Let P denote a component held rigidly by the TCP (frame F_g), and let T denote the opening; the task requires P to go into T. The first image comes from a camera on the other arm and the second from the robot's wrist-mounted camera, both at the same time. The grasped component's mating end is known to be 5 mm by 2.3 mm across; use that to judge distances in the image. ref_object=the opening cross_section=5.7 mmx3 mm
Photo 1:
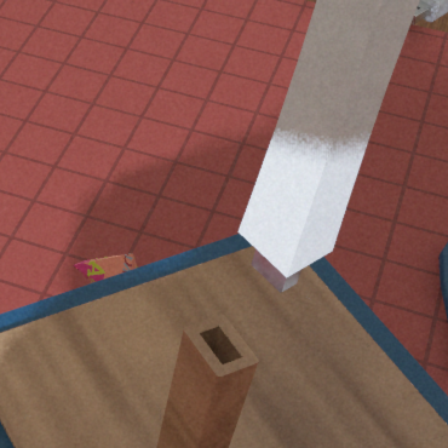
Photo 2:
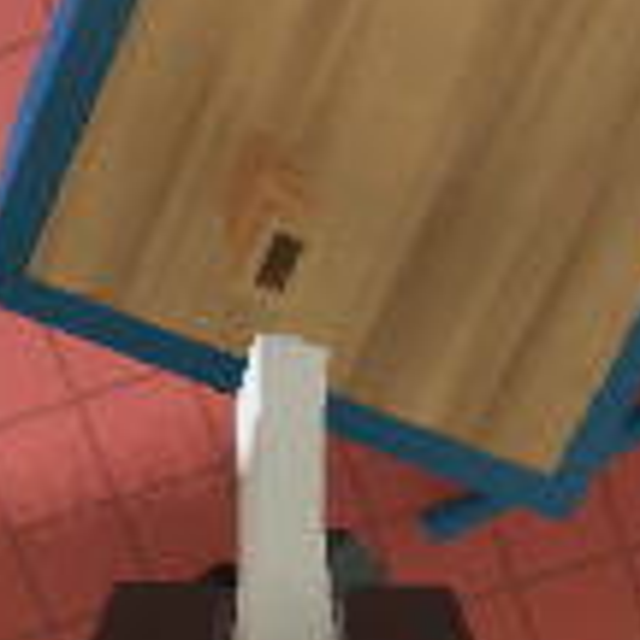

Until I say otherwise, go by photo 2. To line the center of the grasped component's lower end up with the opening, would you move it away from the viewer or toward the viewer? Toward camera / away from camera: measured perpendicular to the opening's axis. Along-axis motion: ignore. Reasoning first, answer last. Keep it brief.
Photo 2: tip at x=281, y=356, opening at x=279, y=262
Photo 1: tip at x=273, y=274, opening at x=220, y=344
Let g be the gap along the axis, d the offset away from photo 2's camera, and s the offset to the right in photo 2
s ≈ -1.6 mm
In photo 2 it looks 8.5 mm out along the axis: 0.3 g + 0.95 d + 0.01 s = 8.5
In photo 1 it looks 8.9 mm out along the axis: 0.66 g - 0.15 d + 0.73 s = 8.9
Solving: g = 16.1 mm, d = 3.9 mm
Answer: toward
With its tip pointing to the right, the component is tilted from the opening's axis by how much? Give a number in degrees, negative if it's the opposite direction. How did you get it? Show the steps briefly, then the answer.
Tip at x=281, y=356
50 mm back along its center line: x=280, y=623
If it were straight, that would be at x=329, y=602
The difference has a component of 52.4 px to the left
At about 14.67 px/mm, that's 52.4 / 14.67 = 3.6 mm
Its back end leans asin(3.6 / 50) = 4° that way, so its tip points to the right
Answer: 4
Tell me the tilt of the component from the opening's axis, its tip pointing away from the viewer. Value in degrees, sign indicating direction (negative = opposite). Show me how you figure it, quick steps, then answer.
If it were straight, the component would be seen about 20° from end-on
It's seen about 22° from end-on
Its back end leans 22 - 20 = 2° away from the viewer, so its tip points toward the viewer
Answer: -2
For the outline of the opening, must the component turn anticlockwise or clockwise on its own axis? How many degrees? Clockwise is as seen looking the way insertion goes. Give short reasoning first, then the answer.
Across its tip, its midline runs from x=269, y=353 to x=293, y=359
Matched to the opening, that would run from x=270, y=352 to x=293, y=361
So it's rolled about 9° anticlockwise
Answer: clockwise, 9 degrees
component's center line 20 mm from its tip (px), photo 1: x=321, y=134
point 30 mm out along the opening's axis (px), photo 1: x=275, y=154
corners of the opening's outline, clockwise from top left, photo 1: x=199, y=332, x=219, y=325, x=242, y=356, x=222, y=364
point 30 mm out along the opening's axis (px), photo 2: x=302, y=365
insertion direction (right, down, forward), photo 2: [0.04, -0.38, 0.92]
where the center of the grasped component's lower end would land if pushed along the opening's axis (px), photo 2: x=271, y=302
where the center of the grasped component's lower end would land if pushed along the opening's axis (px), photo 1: x=243, y=365
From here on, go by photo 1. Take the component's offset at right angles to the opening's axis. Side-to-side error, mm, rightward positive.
3.5 mm
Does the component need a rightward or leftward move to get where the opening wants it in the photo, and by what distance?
Leftward, 3.5 mm
